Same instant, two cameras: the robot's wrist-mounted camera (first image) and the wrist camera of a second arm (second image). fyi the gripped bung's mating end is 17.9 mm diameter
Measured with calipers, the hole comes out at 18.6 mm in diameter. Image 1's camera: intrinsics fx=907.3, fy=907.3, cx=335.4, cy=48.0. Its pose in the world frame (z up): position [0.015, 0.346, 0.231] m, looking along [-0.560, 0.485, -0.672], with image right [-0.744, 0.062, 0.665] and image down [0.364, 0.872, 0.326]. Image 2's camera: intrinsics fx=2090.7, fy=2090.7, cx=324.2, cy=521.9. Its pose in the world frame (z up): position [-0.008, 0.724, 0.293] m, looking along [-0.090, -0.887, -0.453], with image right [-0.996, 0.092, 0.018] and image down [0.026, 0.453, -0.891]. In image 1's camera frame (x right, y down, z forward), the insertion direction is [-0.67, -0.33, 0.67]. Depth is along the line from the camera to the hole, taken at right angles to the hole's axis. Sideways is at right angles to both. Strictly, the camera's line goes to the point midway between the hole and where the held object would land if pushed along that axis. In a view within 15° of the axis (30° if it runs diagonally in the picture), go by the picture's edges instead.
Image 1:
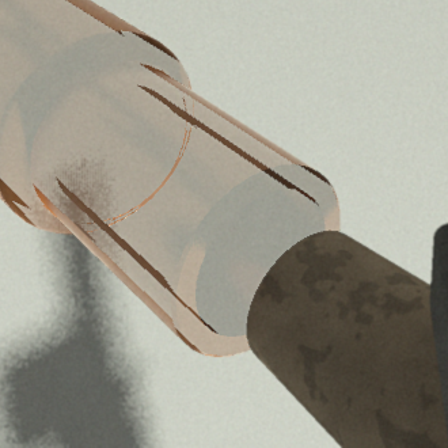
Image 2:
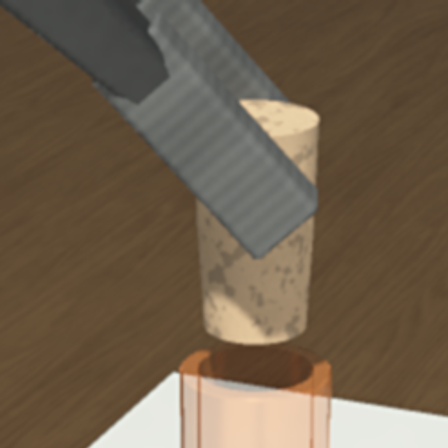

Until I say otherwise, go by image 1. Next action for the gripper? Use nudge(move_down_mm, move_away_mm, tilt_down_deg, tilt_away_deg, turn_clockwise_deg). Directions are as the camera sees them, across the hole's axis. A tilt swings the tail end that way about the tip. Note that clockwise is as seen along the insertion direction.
nudge(-0.1, 0.1, 0, 0, 0)
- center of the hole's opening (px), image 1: [263, 263]
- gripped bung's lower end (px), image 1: [305, 297]
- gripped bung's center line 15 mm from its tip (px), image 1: [404, 376]
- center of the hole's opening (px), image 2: [255, 368]
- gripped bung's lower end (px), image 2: [255, 324]
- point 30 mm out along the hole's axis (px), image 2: [256, 187]
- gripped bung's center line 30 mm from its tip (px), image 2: [255, 139]
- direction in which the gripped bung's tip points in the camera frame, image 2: [-0.02, 0.89, 0.46]
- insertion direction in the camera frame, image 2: [-0.02, 0.89, 0.45]
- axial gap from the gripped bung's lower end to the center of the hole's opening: 7.5 mm
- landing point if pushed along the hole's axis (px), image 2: [255, 368]
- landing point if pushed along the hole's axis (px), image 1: [263, 263]
